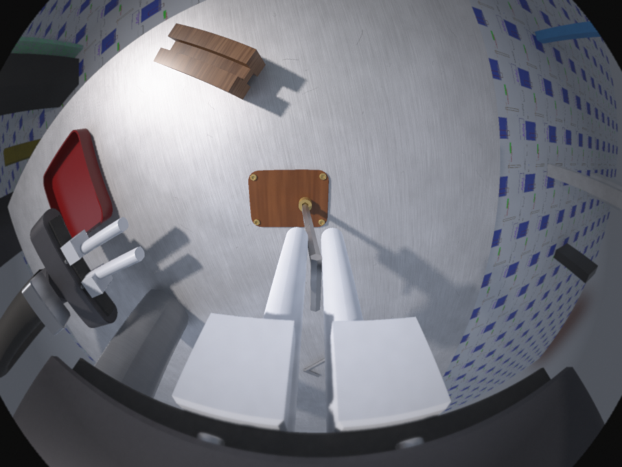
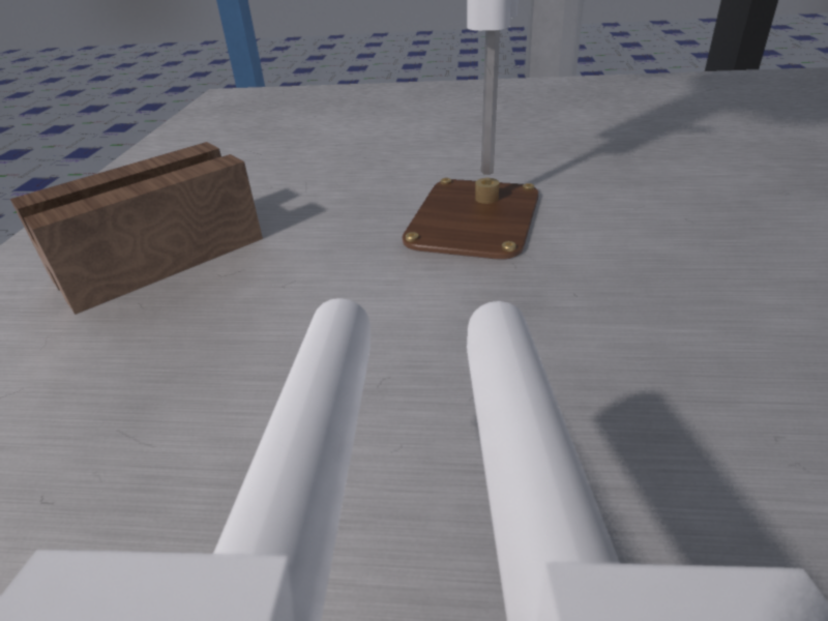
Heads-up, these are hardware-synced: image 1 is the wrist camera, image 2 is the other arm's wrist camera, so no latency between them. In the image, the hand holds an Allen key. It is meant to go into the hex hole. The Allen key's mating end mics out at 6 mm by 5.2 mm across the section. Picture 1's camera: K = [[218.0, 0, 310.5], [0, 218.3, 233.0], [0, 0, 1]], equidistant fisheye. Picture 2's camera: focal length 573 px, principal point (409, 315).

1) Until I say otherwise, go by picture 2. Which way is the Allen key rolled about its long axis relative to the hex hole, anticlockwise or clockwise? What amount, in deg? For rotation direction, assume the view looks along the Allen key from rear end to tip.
Hard to tell from this view: somewhere between 12.0 deg clockwise and 21.0 deg anticlockwise. I'd look again from closer, or from another side.

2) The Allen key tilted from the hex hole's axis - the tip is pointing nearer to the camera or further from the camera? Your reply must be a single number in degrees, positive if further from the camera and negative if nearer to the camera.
-4.2
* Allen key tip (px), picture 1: (305, 207)
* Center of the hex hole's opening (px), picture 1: (305, 205)
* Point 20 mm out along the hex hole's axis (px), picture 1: (304, 213)
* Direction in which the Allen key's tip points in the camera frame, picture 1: [-0.09, -0.42, 0.91]
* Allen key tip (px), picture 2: (487, 172)
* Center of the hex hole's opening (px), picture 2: (487, 182)
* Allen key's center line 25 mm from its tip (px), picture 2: (489, 117)
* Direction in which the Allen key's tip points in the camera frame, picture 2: [0.03, 0.84, 0.53]
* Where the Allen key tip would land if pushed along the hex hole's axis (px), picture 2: (486, 182)
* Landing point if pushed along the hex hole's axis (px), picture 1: (305, 205)

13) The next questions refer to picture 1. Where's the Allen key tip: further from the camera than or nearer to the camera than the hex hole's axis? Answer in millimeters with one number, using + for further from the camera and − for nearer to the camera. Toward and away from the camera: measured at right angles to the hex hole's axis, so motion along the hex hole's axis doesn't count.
-0.2
